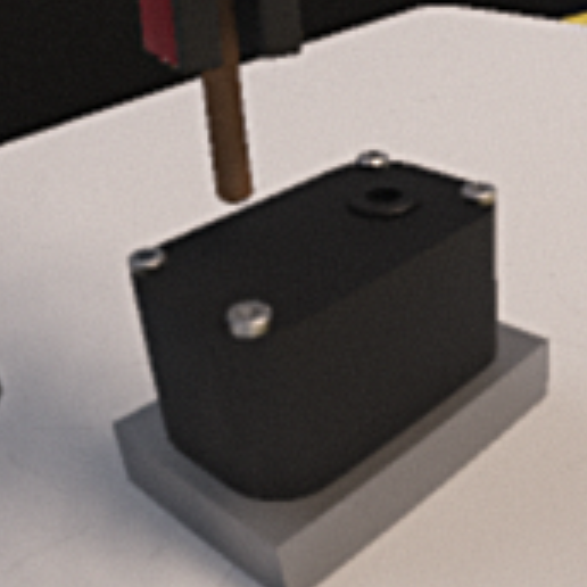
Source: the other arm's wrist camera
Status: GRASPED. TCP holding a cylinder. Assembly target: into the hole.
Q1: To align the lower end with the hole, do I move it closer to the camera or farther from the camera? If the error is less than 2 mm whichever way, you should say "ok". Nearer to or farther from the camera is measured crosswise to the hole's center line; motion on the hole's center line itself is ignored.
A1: Farther
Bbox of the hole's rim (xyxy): [364, 187, 402, 203]
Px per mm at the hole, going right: 5.5

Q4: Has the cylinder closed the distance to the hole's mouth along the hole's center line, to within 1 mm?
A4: No
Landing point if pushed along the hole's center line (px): [240, 232]
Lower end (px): [235, 200]
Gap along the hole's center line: 6.1 mm
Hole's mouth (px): [383, 195]
